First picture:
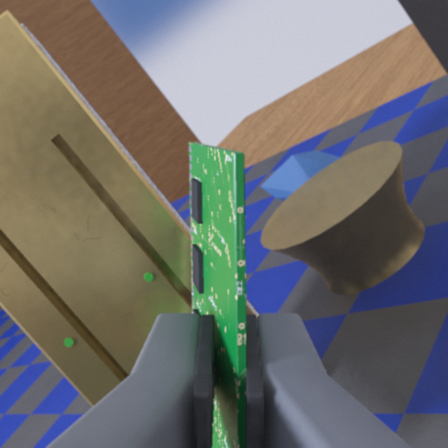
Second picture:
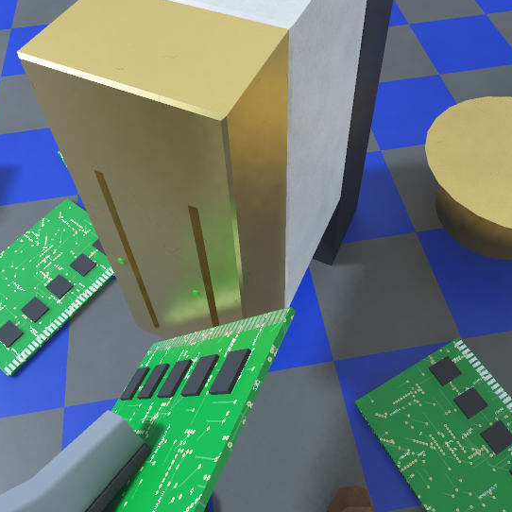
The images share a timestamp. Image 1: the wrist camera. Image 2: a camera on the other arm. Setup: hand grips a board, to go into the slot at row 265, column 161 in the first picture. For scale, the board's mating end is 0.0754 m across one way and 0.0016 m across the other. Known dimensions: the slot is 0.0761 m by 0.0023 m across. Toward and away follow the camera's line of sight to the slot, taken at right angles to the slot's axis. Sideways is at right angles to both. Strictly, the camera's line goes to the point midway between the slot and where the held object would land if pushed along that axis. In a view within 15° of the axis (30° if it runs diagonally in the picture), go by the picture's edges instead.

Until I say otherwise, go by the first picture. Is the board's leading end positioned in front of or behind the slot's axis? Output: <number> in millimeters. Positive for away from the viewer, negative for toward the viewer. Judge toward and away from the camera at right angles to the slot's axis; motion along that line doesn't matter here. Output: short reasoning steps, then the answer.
The first picture: leading end at (195, 306), slot at (161, 265)
The second picture: leading end at (210, 330), slot at (210, 298)
Let g be the gap along the axis, d the offset away from the first picture's camera, and s the offset to the right in the first picture
s ≈ 3.2 mm
In the first picture it looks 11.5 mm out along the axis: 0.25 g + 0.97 d - 0.04 s = 11.5
In the second picture it looks 6.9 mm out along the axis: 0.93 g + 0.37 d - 0.02 s = 6.9
Solving: g = 3.0 mm, d = 11.2 mm
So: 11.2
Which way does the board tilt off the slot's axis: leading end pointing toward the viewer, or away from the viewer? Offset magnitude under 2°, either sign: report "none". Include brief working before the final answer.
Leading end at (195, 306)
50 mm back along its center line: (239, 398)
If it were straight, that would be at (242, 402)
The difference has a component of 5.0 px toward the viewer
At about 6.14 px/mm, that's 5.0 / 6.14 = 0.8 mm
Its rear end leans asin(0.8 / 50) = 1° that way, so its leading end points away from the viewer
So: none
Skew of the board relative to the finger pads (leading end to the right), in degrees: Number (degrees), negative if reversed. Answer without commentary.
-11
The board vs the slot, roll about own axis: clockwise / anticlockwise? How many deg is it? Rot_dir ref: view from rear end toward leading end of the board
37° clockwise
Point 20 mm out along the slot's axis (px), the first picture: (171, 288)
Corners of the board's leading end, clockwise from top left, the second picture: (155, 342), (286, 307), (291, 311), (159, 345)
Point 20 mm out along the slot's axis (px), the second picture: (169, 371)
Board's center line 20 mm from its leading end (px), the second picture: (170, 400)
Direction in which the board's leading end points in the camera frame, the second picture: [0.43, -0.68, 0.59]
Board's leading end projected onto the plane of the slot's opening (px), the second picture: (215, 320)
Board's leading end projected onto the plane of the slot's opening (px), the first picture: (193, 302)
